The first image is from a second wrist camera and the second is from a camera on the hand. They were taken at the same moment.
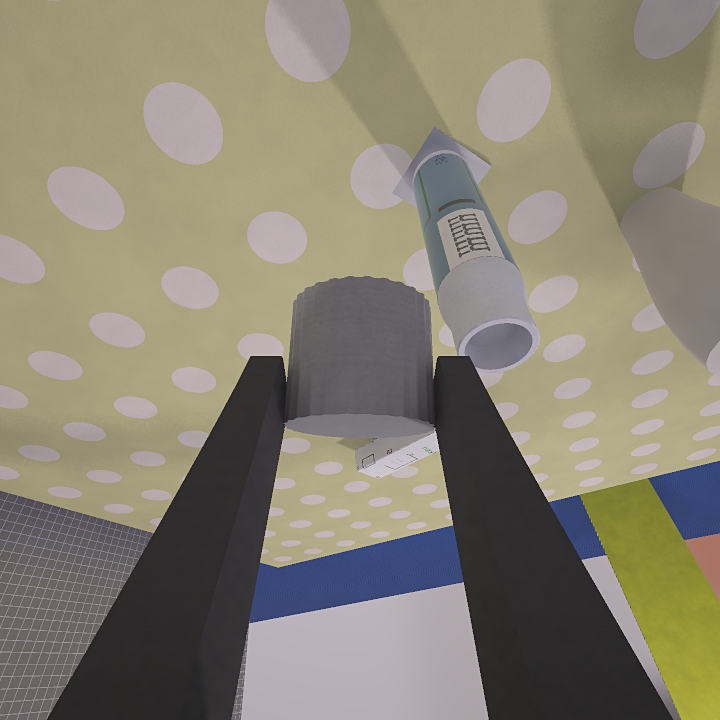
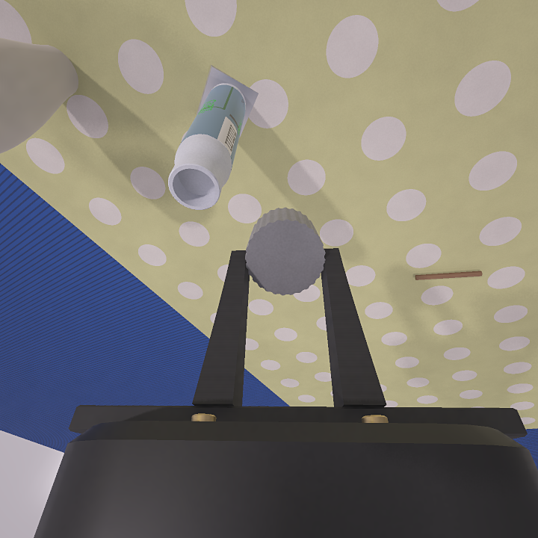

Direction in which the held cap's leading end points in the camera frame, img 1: [0.02, -0.95, 0.32]
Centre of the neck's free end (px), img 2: [194, 188]
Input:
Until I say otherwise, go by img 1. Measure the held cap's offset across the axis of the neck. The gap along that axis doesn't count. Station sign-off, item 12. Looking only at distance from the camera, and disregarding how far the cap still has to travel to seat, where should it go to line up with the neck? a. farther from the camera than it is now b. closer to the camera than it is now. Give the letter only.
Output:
a
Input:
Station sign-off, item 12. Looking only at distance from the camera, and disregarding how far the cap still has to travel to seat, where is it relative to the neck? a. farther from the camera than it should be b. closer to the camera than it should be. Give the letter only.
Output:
b
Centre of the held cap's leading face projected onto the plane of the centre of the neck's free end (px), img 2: [283, 226]
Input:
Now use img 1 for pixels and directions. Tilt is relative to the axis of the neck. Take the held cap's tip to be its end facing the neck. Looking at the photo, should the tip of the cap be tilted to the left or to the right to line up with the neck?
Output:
To the left.
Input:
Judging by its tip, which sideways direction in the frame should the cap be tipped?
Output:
Left
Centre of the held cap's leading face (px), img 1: [361, 311]
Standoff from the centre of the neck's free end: 9 mm
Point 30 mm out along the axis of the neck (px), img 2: [175, 237]
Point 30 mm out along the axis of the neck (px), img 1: [533, 453]
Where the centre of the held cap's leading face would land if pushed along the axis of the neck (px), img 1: [361, 283]
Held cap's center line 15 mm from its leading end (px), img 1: [360, 383]
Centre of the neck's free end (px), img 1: [497, 347]
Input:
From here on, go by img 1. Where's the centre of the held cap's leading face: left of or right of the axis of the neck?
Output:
Left
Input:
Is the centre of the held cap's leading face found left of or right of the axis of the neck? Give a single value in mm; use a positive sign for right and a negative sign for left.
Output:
-28
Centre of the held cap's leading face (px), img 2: [283, 240]
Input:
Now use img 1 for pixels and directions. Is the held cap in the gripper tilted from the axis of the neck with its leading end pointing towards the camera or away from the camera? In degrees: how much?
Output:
23 degrees towards
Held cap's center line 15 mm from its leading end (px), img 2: [284, 251]
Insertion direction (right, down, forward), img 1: [0.00, -0.73, 0.68]
